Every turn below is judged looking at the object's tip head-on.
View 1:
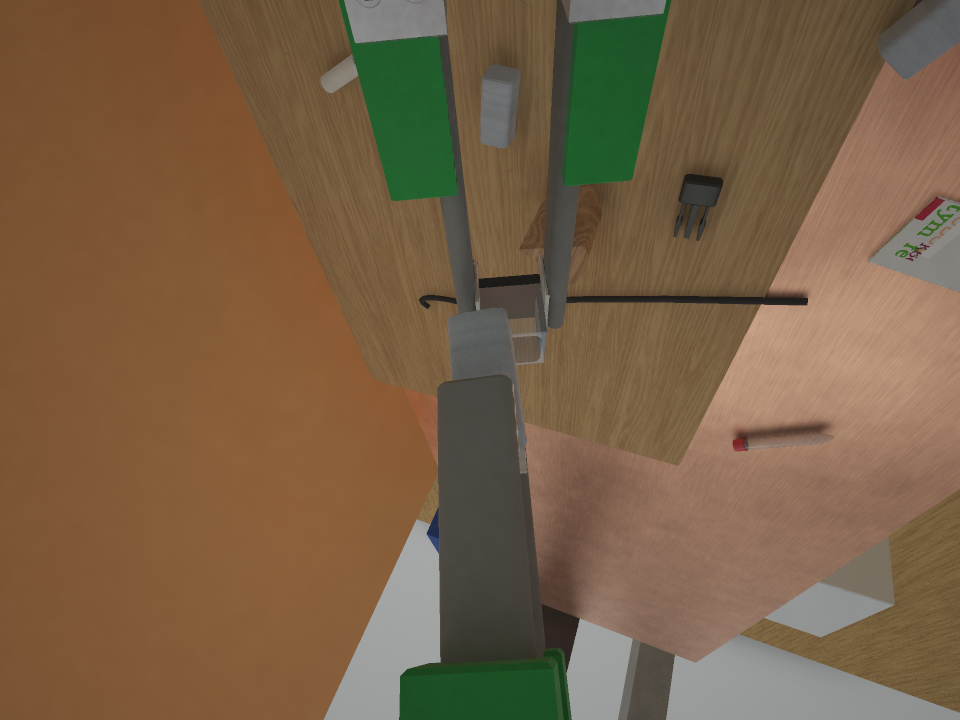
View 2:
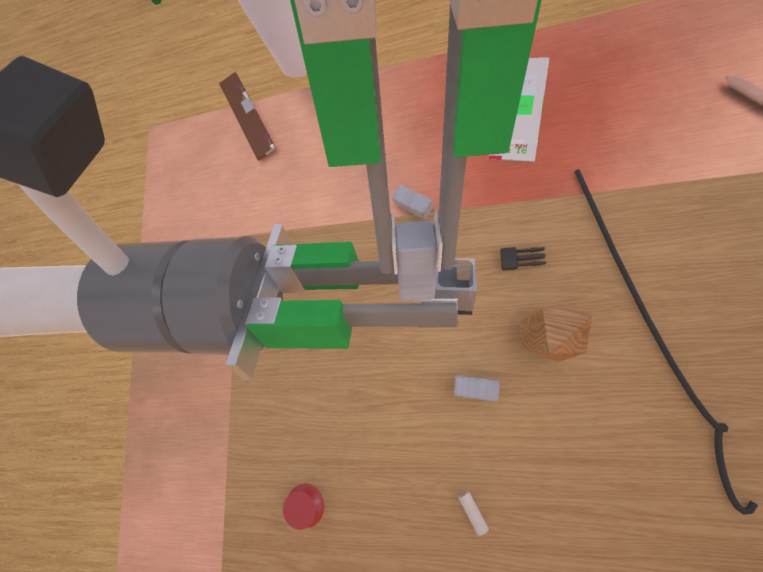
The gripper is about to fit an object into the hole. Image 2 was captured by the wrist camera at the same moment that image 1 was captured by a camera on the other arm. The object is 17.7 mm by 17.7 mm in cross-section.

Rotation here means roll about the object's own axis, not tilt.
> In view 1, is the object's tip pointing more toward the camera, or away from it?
Away
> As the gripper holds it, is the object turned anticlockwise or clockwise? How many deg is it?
0°
